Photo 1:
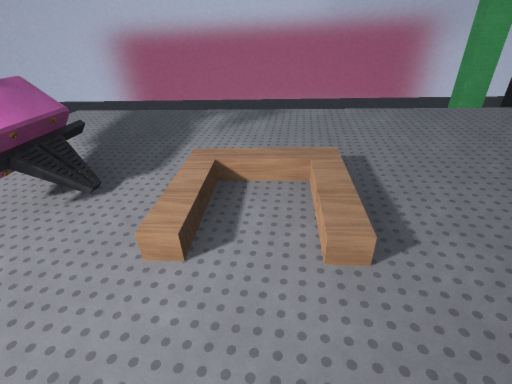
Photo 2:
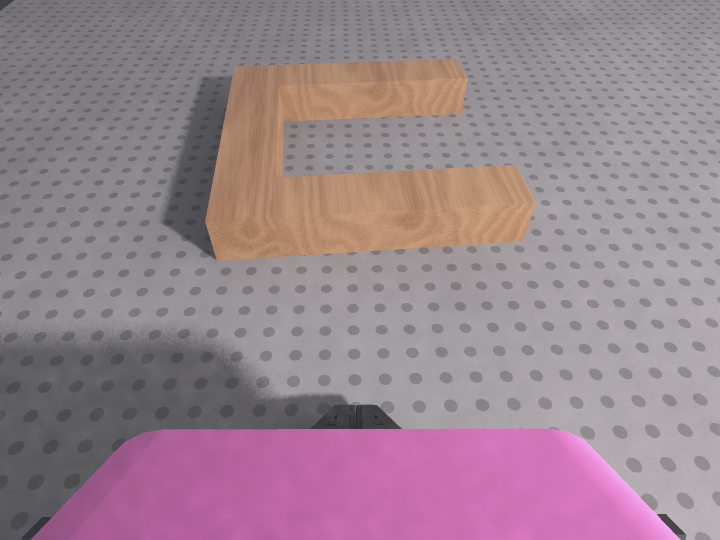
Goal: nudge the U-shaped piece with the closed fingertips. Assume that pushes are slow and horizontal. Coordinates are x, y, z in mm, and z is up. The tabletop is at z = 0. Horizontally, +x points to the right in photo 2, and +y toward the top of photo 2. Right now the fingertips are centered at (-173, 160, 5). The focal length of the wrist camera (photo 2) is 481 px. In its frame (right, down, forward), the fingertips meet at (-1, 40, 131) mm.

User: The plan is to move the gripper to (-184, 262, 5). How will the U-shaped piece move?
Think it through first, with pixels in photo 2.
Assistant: The push goes from (355, 416) to (332, 187).
In photo 2, it goes mostly up.
The center of mass is at (333, 142). Projected to the push's height, it's at (333, 150).
The push's line passes through the center of mass.
Pushing up, through the center of mass, slides it with almost no turn.
Answer: It slides along with almost no turn.
